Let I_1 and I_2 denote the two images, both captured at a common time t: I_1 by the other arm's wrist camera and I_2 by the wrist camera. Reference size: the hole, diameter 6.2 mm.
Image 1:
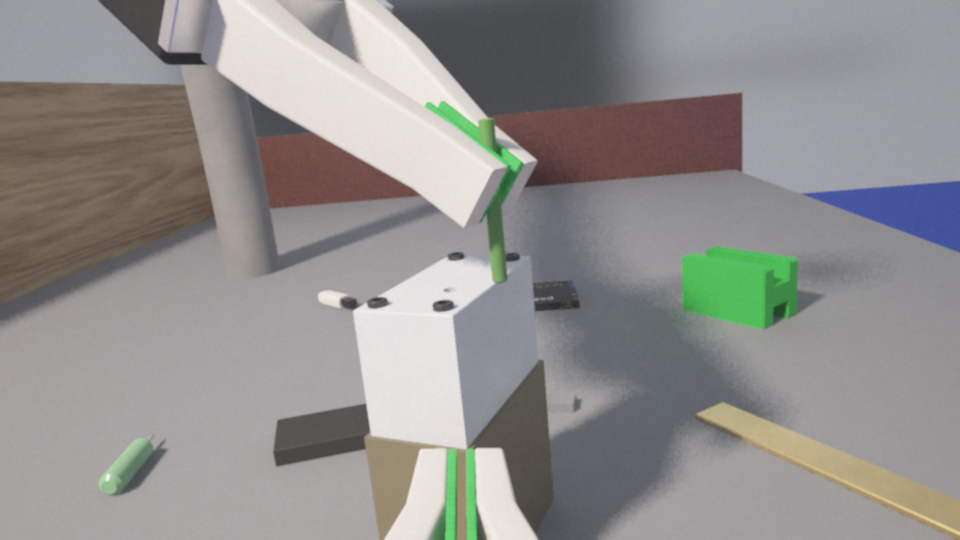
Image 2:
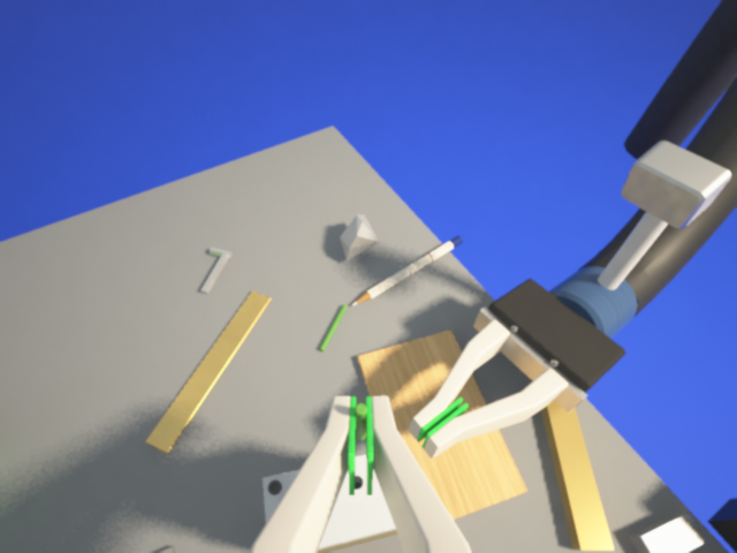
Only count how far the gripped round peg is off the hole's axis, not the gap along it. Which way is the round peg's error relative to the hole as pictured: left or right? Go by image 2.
Right
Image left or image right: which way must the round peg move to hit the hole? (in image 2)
Image left
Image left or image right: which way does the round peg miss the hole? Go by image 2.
Image right
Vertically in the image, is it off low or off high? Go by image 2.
High
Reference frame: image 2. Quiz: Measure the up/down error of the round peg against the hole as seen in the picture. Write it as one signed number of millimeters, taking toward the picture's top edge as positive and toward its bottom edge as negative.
+20 mm
